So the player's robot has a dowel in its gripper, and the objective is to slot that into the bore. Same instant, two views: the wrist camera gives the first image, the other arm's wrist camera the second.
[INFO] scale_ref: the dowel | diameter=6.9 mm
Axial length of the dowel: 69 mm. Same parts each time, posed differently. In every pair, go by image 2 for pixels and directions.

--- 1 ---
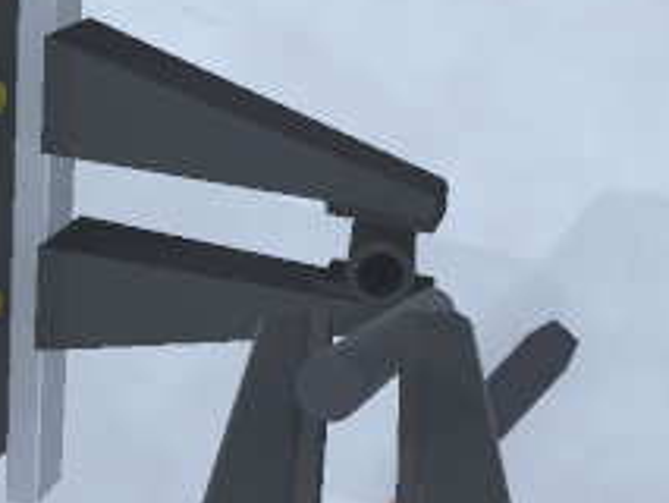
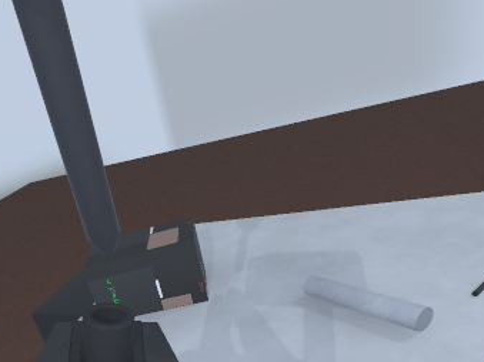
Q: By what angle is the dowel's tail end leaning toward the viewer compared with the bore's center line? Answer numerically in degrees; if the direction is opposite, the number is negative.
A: 12
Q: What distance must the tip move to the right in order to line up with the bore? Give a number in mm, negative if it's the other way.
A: 0.4
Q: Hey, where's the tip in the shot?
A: (108, 251)

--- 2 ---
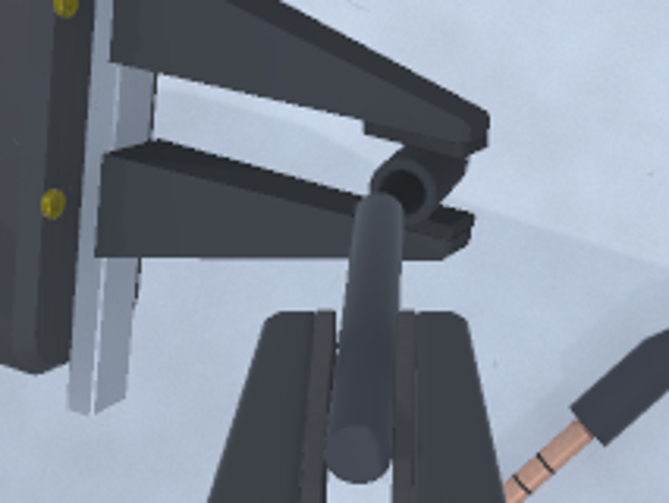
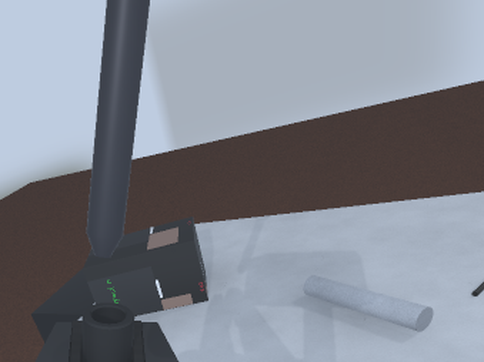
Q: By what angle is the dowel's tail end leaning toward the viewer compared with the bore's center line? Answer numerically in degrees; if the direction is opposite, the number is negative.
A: -14
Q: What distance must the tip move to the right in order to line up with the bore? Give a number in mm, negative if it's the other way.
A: 1.5
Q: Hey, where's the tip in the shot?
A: (102, 256)

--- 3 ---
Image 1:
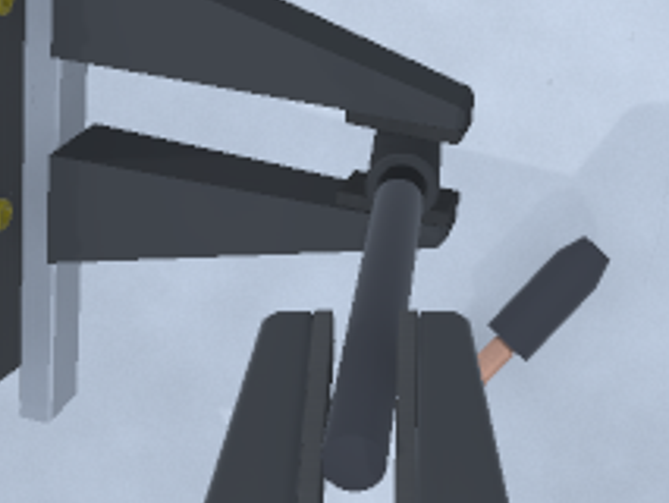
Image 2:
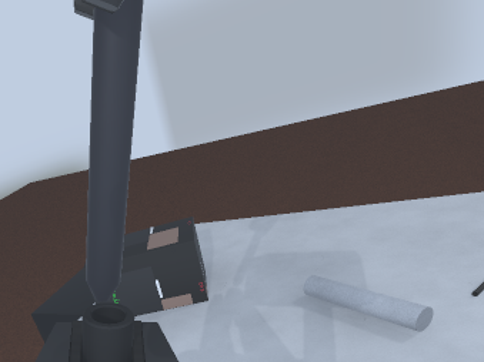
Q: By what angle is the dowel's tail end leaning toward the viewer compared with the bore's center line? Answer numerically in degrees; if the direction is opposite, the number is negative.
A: 1
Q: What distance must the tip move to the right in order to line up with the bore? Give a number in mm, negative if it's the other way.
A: 1.4
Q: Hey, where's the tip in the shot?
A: (102, 298)

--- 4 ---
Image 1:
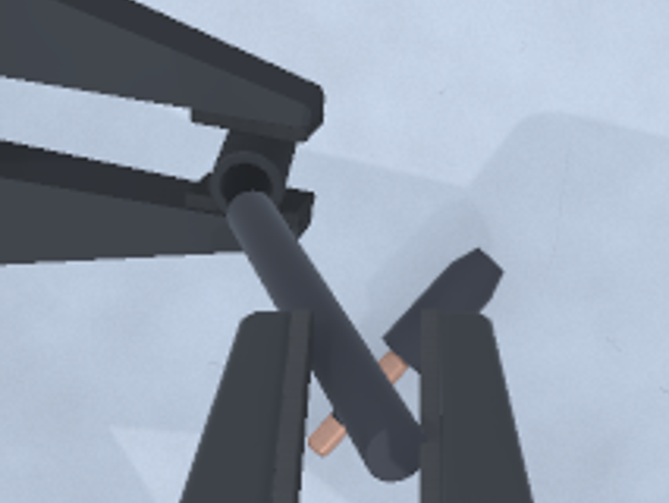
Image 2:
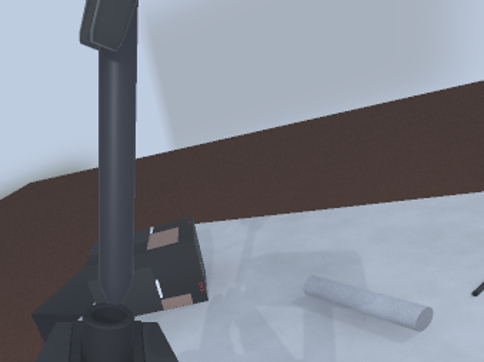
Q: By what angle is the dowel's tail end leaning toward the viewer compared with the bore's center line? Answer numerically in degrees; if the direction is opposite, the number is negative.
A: -20
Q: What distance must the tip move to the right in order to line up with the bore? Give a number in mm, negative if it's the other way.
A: -1.4
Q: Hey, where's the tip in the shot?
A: (115, 303)
